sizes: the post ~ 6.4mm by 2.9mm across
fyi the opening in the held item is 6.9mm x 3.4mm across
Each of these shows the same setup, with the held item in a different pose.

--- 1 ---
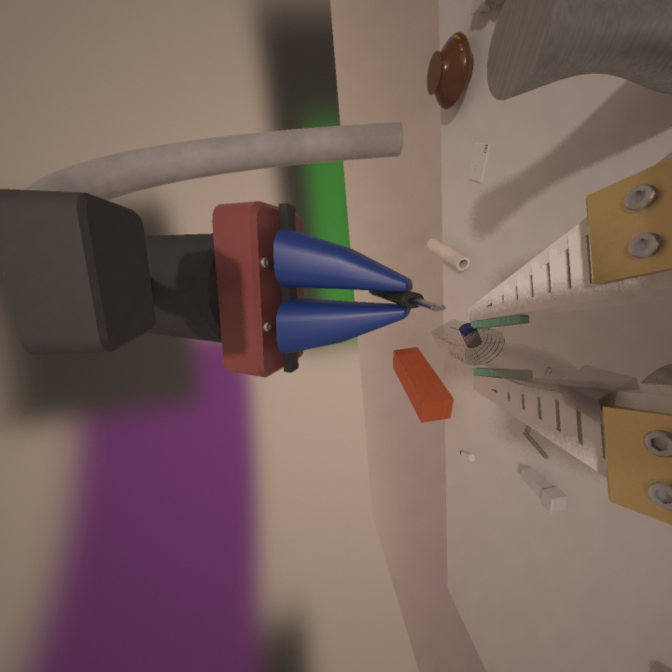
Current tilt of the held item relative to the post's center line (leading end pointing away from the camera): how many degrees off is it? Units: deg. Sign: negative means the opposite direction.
+0.4
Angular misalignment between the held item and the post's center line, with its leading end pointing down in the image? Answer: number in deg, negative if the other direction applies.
+1.1
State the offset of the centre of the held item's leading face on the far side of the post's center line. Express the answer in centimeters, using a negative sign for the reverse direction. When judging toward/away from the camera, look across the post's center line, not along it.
+0.48
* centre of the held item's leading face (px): x=445, y=332
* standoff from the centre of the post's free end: 0.34 cm

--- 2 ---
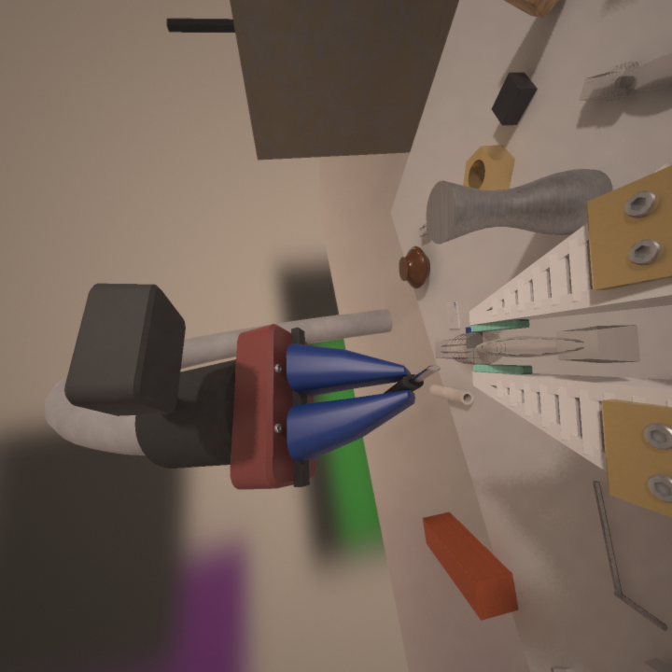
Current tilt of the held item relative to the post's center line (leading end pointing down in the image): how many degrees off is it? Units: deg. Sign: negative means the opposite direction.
-18.1
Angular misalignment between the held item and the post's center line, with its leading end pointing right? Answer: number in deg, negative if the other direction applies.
-0.5
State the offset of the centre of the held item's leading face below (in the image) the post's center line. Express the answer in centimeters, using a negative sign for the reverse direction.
-0.34
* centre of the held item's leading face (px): x=447, y=349
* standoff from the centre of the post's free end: 1.56 cm

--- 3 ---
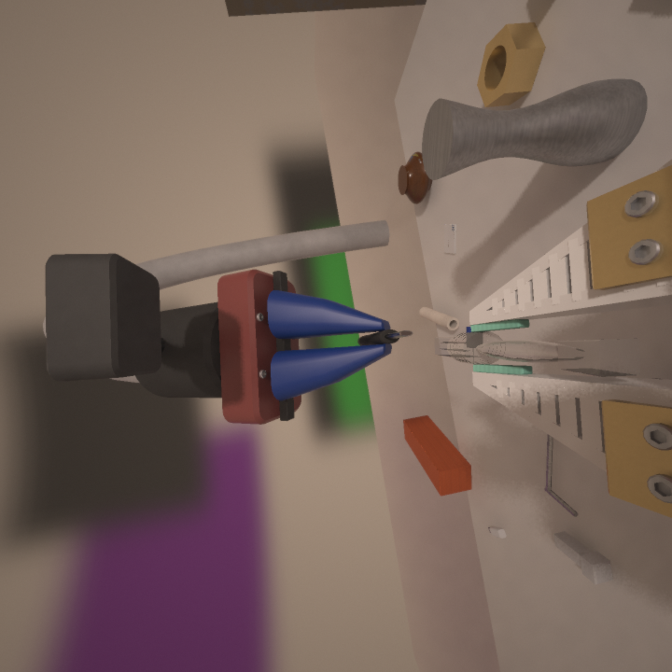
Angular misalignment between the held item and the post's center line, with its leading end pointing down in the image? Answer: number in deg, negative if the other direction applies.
-3.3
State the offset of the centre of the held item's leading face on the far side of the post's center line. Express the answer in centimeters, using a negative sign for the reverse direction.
+0.93
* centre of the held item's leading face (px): x=446, y=345
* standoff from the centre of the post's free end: 1.77 cm

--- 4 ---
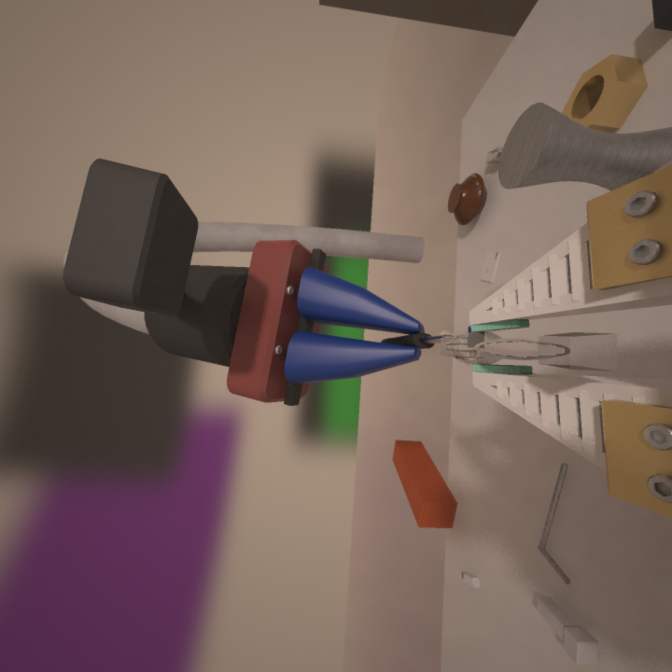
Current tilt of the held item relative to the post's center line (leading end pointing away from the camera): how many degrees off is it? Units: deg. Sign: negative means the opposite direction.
+6.6
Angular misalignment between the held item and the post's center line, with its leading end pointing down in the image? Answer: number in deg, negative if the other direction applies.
-1.4
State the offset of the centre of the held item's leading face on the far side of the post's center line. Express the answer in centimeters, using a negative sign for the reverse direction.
-0.07
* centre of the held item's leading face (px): x=453, y=347
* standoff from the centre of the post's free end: 0.36 cm

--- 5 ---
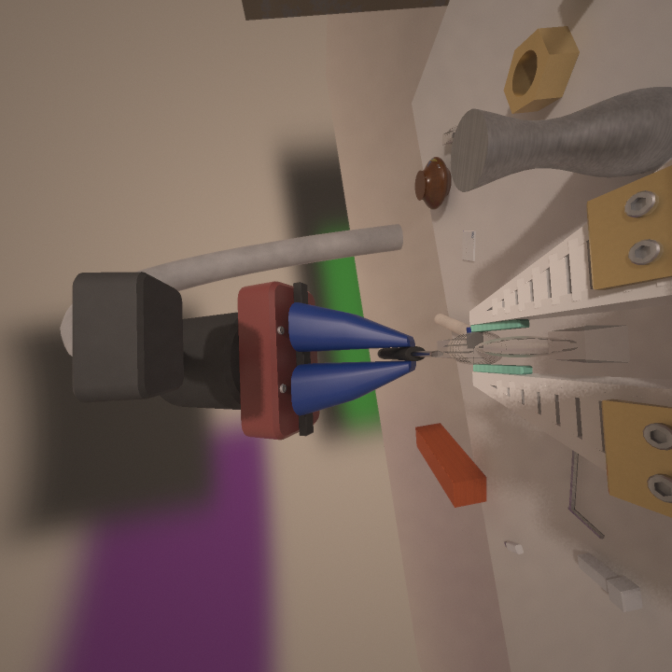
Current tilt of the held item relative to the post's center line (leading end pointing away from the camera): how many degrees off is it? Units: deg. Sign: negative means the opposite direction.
+1.8
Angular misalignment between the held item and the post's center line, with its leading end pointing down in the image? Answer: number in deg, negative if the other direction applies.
+0.1
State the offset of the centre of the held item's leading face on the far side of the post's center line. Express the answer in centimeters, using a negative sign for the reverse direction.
+0.04
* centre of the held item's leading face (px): x=450, y=349
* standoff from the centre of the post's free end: 1.15 cm

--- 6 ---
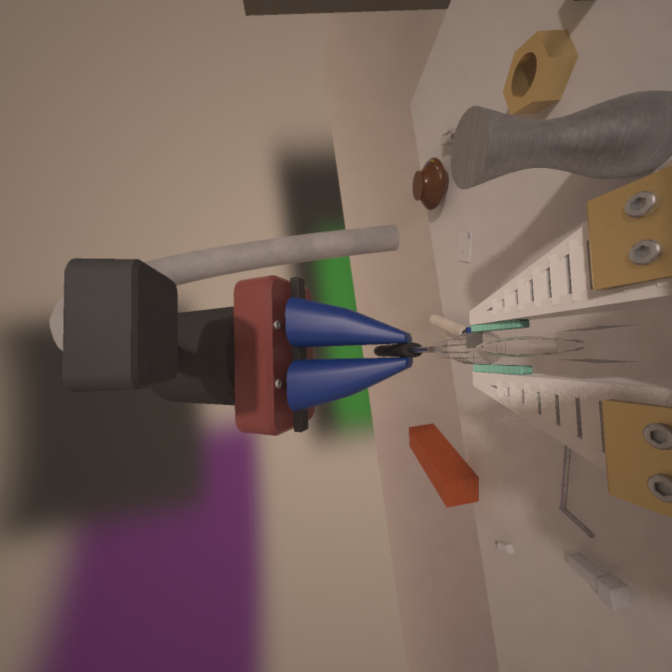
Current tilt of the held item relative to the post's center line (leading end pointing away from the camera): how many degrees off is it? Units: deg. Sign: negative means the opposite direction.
0.0
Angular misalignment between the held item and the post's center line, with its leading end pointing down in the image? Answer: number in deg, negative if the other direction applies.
0.0
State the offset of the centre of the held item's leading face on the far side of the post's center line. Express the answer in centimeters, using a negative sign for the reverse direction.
0.00
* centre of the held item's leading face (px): x=447, y=349
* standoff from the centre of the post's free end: 1.09 cm

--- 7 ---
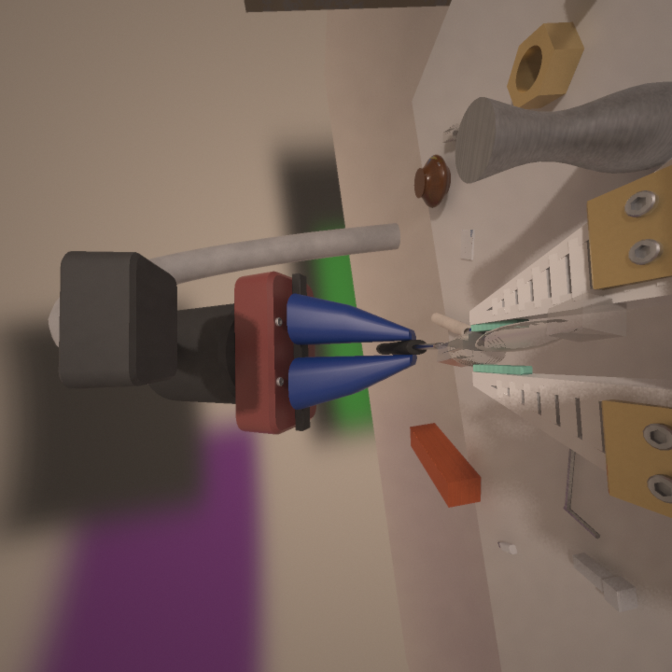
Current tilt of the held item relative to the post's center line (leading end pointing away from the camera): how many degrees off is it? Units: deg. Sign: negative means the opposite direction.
+2.6
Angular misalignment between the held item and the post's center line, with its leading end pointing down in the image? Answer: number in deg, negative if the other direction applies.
+7.3
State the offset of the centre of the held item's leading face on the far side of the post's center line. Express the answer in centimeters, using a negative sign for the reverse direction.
-0.01
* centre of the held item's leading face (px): x=450, y=356
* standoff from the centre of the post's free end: 0.79 cm

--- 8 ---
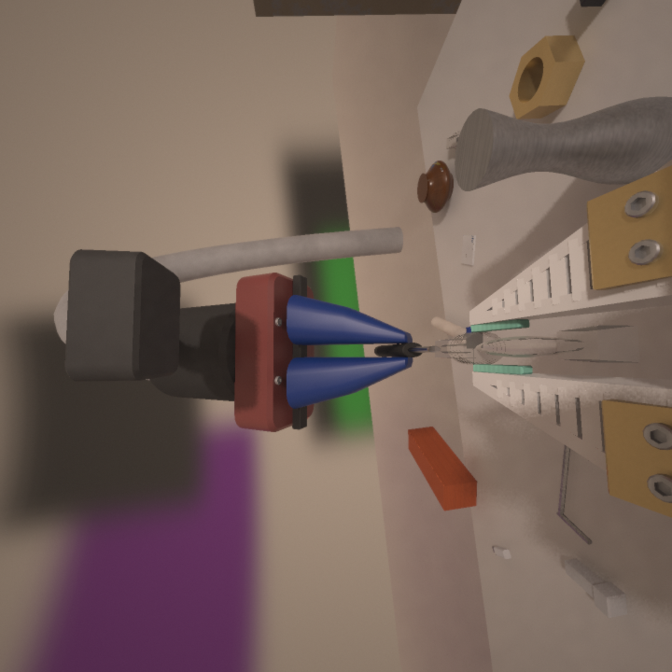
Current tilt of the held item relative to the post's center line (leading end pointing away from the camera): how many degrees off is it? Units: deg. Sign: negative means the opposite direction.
-0.3
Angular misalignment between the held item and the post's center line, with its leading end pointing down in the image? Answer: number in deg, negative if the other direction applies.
-0.1
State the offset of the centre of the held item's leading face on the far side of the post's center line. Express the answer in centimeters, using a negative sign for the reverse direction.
+0.01
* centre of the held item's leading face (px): x=447, y=349
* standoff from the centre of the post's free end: 1.14 cm
